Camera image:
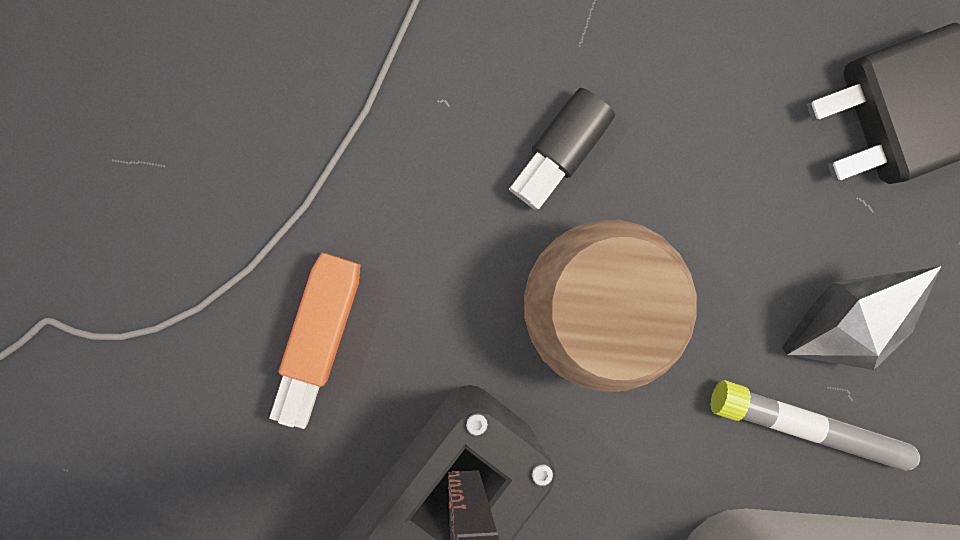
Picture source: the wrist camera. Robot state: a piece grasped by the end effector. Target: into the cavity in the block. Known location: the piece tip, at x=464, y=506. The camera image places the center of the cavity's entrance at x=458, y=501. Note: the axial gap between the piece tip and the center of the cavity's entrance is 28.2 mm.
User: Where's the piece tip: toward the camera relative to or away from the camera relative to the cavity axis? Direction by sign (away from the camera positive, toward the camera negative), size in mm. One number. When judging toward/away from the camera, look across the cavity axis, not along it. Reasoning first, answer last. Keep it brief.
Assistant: Tip at x=464, y=506, cavity at x=458, y=501
Gap along the axis ≈ 28.2 mm
Pushed straight in, it lands at x=458, y=473
Its miss has a component of 26.9 px toward the camera
Scale that way ≈ 3.48 px/mm
Offset = 26.9 / 3.48 = 7.7 mm
So: -7.7
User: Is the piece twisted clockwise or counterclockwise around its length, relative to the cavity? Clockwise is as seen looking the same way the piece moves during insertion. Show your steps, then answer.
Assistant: Across its tip, its midline runs from x=453, y=507 to x=475, y=506
Matched to the cavity, that would run from x=455, y=499 to x=473, y=513
So it's rolled about 40° counterclockwise
So: Counterclockwise
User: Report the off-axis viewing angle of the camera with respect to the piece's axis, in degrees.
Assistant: 18°
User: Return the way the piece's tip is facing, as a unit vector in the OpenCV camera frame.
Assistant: [-0.08, 0.00, 1.00]
